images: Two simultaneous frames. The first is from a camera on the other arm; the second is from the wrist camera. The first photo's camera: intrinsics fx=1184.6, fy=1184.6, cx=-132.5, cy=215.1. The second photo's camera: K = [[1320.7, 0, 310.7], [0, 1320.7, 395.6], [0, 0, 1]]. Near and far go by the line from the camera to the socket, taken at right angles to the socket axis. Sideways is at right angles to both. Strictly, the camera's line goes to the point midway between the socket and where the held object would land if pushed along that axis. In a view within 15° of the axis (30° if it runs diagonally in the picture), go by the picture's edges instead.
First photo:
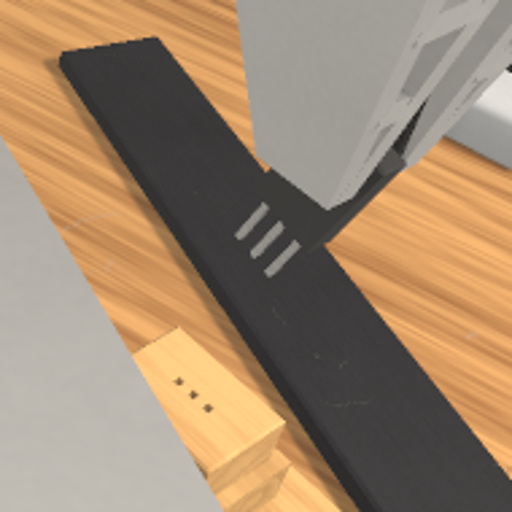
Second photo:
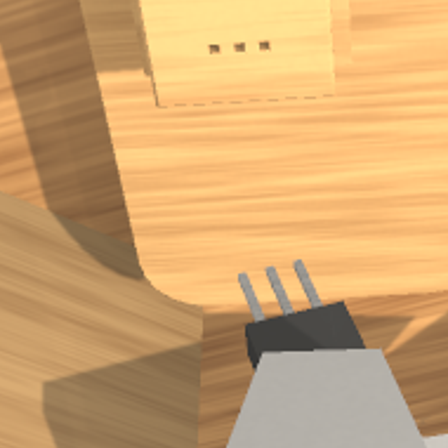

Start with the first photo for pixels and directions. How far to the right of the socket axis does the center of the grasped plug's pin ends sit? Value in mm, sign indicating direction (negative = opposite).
+1.3

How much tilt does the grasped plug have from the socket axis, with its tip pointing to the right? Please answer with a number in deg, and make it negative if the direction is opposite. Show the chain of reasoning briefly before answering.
Tip at [254, 254]
10 mm back along its center line: [301, 203]
If it were straight, that would be at [278, 186]
The difference has a component of 27.4 px to the right
At about 10.33 px/mm, that's 27.4 / 10.33 = 2.7 mm
Its back end leans asin(2.7 / 10) = 16° that way, so its tip points to the left
Answer: -16

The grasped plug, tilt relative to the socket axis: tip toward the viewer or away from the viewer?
Away
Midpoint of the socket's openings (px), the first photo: [193, 394]
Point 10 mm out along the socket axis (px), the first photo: [210, 343]
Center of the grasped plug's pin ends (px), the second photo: [269, 269]
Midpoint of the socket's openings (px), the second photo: [238, 48]
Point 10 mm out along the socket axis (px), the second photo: [237, 110]
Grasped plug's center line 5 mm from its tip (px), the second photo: [285, 306]
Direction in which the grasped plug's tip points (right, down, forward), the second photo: [-0.29, -0.69, 0.66]
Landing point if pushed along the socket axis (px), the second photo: [269, 66]
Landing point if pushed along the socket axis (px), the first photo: [195, 418]

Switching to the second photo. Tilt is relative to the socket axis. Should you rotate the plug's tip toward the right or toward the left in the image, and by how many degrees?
Toward the right, 16°

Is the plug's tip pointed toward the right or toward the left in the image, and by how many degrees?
Toward the left, 16°

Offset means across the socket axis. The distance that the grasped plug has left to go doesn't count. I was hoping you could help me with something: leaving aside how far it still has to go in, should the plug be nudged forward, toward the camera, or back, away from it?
forward
